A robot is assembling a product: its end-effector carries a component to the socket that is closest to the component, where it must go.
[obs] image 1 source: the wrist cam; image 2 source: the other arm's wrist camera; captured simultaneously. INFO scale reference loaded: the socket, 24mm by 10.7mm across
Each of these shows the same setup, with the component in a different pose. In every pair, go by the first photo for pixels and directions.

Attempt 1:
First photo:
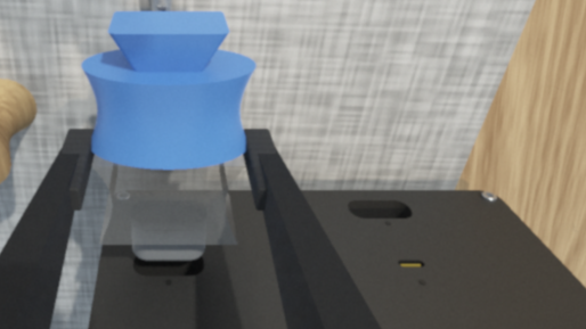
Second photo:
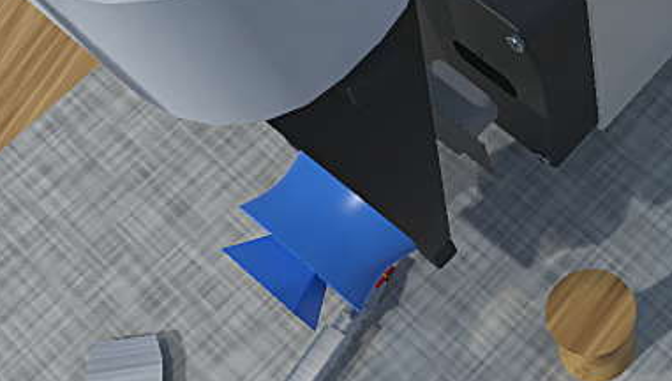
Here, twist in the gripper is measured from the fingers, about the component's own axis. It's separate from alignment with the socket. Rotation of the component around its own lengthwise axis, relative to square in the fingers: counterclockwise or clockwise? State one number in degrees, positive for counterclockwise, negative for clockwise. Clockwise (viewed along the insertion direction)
0

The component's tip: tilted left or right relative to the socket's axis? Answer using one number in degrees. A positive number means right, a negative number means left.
0

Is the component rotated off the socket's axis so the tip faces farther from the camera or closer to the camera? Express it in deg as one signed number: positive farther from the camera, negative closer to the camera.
0

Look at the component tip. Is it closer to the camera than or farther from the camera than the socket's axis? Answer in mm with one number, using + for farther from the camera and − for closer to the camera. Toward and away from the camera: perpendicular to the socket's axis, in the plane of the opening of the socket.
0

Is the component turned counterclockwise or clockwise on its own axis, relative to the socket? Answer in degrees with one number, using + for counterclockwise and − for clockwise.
0

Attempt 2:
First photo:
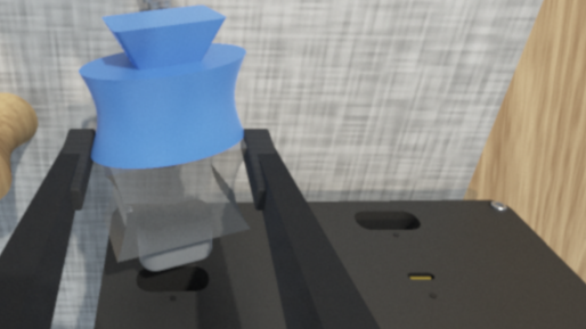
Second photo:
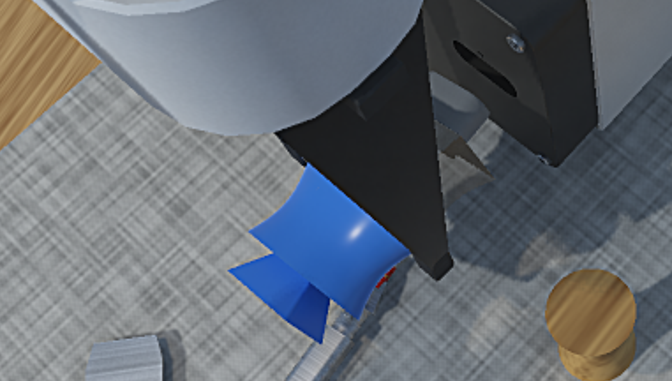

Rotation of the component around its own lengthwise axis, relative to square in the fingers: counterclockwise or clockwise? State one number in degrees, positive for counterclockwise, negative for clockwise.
+17

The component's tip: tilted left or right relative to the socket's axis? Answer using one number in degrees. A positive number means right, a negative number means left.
+2

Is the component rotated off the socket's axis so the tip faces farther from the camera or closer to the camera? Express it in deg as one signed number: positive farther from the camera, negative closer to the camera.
-3

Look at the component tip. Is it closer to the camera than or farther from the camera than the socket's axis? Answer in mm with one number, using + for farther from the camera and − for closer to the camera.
+1

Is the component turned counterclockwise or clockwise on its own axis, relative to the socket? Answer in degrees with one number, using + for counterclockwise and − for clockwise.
+17

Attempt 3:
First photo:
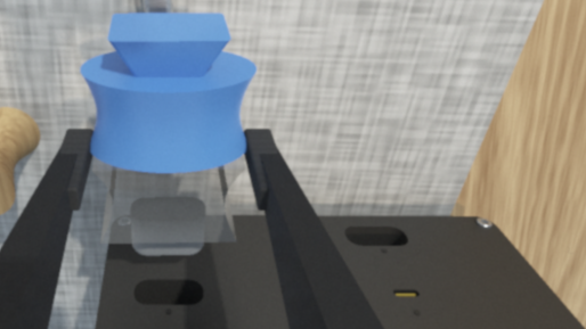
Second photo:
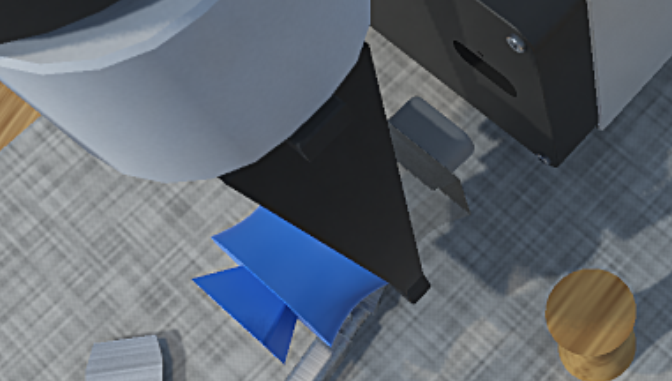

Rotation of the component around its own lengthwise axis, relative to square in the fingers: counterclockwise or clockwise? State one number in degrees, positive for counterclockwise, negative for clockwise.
+1

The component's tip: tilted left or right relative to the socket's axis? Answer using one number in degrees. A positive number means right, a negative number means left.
0

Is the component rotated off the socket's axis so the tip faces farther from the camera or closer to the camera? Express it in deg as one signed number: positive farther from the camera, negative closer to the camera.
+4

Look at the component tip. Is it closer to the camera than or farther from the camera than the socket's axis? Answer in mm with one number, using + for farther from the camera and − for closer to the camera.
+5

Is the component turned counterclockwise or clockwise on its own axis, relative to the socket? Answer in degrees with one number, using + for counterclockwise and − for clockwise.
+1
